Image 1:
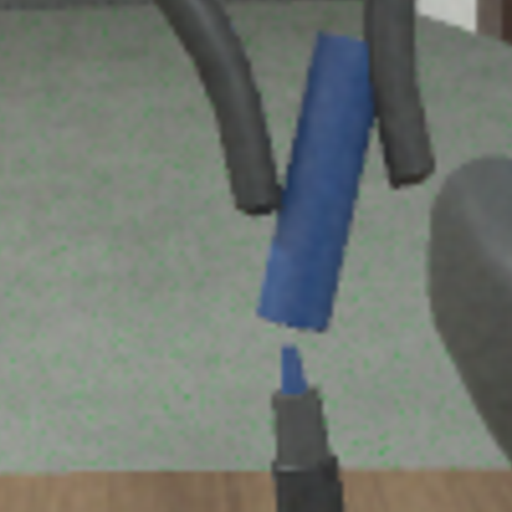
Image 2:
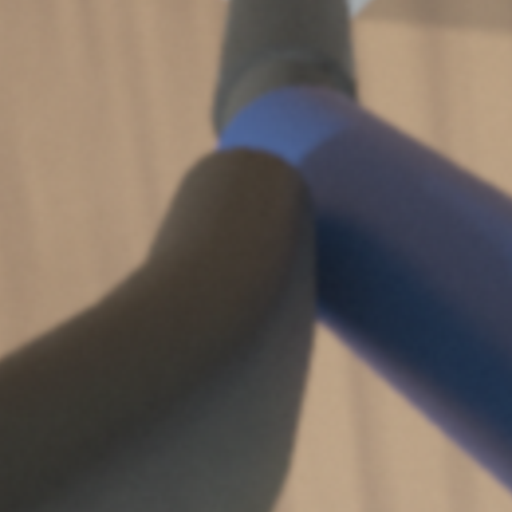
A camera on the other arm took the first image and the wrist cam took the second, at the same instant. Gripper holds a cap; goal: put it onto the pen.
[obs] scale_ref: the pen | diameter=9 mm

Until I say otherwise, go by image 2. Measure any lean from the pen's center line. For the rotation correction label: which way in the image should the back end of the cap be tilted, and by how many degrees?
Left, 19°
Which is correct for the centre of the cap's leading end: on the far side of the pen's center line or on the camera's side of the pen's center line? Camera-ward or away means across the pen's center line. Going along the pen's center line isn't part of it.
camera's side
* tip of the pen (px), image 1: [289, 346]
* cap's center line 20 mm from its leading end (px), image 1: [317, 205]
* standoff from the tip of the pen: 3.7 mm
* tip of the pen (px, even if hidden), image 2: [284, 186]
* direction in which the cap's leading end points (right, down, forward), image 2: [-0.40, -0.20, 0.89]
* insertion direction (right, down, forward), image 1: [0.13, 0.99, 0.02]
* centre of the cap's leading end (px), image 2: [296, 176]
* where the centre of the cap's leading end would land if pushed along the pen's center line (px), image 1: [294, 344]
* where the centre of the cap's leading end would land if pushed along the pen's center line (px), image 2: [297, 161]
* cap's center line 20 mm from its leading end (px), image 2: [411, 261]
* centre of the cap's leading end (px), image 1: [291, 322]
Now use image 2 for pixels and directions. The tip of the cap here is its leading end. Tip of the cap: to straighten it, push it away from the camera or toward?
Toward
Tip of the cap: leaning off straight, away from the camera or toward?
Away
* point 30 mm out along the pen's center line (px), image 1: [265, 168]
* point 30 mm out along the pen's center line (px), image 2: [280, 343]
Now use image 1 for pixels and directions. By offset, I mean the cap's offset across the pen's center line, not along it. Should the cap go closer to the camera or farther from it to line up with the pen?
Closer
